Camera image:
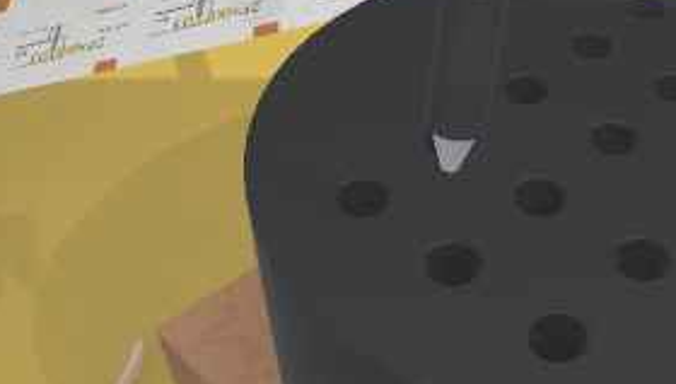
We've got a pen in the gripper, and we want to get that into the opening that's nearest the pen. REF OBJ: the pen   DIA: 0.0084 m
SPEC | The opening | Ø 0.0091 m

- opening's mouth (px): (453, 262)
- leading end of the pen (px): (447, 180)
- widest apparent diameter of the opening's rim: 59 px
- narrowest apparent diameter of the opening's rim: 43 px
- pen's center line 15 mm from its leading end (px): (460, 94)
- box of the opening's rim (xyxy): [424, 241, 482, 284]
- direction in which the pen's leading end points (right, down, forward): [-0.11, 0.87, 0.48]
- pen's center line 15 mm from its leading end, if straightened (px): (448, 97)
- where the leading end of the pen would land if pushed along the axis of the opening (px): (446, 263)

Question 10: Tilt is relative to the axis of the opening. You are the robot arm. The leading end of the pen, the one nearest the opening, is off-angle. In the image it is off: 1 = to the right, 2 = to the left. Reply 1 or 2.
2

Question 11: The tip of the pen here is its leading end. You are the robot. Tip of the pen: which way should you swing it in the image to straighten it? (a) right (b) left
a

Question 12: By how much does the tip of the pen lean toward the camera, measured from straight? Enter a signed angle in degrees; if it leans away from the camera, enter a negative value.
3°

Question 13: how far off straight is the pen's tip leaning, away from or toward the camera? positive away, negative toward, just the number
-3°
